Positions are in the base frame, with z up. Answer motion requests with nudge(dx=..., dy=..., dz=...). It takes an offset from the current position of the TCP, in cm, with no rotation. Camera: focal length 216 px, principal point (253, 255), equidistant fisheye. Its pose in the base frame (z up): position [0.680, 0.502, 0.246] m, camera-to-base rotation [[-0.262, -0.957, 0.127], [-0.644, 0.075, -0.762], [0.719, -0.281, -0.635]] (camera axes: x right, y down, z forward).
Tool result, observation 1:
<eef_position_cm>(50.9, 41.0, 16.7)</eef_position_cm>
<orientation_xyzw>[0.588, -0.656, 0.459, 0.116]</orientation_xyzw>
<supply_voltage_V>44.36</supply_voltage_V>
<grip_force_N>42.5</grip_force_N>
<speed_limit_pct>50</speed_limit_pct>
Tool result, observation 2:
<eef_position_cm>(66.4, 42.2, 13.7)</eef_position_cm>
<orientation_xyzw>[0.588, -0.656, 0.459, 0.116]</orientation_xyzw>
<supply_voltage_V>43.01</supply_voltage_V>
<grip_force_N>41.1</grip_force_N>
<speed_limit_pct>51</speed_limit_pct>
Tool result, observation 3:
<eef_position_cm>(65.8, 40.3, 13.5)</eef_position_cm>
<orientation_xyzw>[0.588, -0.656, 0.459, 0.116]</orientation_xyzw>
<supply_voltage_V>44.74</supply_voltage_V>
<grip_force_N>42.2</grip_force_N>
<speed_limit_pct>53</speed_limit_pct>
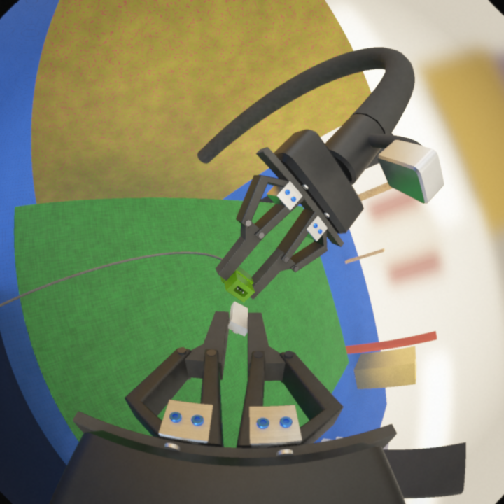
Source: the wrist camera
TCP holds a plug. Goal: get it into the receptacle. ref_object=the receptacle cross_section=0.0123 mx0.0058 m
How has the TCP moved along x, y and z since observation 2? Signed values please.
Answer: (-0.6, -1.9, -0.2)

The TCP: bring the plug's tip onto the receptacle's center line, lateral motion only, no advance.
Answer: nudge(dx=0.3, dy=-0.2, dz=0.5)
